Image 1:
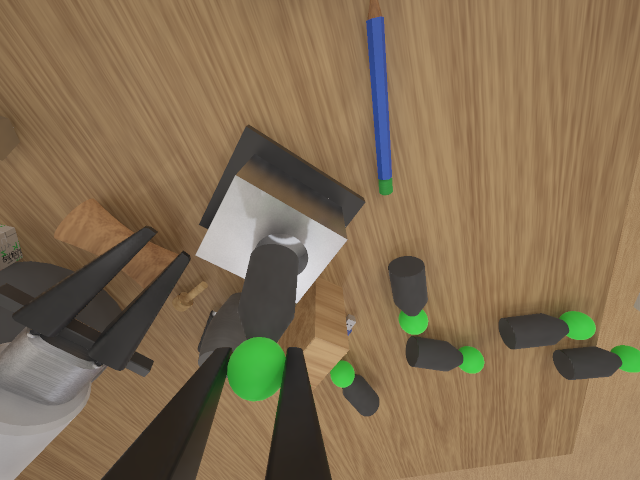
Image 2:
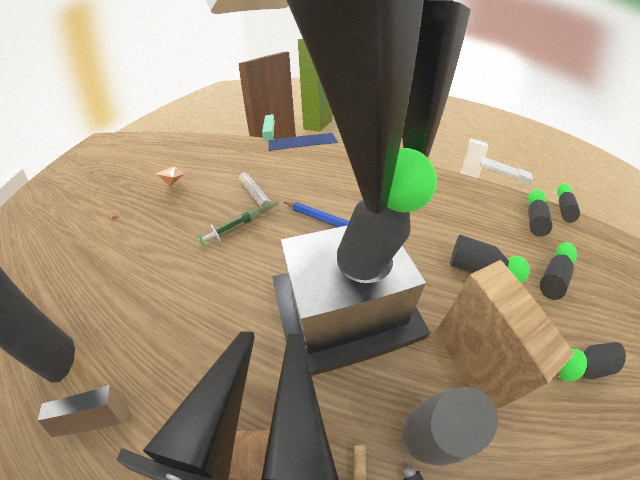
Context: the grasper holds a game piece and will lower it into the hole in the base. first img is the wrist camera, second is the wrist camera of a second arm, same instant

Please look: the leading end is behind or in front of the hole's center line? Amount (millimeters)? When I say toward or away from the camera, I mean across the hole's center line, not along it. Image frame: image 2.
2 mm in front

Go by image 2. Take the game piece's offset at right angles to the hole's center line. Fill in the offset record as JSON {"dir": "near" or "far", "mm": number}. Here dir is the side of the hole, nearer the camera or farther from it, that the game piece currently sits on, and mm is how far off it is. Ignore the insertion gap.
{"dir": "near", "mm": 2}

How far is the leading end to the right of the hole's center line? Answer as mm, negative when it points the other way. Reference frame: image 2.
-2

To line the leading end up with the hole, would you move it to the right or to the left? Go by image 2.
Right

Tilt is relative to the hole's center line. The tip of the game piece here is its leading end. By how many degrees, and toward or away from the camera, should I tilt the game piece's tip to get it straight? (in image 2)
9 degrees, toward the camera.

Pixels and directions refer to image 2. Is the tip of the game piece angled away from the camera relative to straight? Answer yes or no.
yes

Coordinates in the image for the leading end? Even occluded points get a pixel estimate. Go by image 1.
(274, 259)

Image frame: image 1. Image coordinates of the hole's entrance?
(281, 257)

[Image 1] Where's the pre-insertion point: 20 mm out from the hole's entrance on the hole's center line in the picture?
(276, 278)

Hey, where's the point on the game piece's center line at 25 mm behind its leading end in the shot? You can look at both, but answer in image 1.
(268, 298)

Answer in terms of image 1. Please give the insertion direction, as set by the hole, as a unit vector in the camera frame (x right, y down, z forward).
[0.00, -0.49, 0.87]

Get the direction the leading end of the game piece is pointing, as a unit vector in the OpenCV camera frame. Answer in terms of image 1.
[0.01, -0.72, 0.69]

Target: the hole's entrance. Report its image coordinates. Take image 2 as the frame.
(365, 260)

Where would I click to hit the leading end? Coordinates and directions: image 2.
(361, 257)

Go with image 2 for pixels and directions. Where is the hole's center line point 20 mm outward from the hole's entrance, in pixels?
(368, 233)

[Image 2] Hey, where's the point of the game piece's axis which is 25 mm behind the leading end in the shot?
(376, 231)

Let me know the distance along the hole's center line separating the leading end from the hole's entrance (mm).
4

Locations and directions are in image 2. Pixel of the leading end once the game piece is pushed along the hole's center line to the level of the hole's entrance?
(360, 262)

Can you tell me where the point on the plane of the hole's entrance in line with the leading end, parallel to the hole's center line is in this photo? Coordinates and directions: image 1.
(275, 255)

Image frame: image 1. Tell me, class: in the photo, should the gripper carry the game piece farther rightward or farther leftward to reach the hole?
It should carry it farther rightward.

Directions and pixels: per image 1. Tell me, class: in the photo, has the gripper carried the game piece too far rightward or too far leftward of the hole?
It has carried it too far leftward.
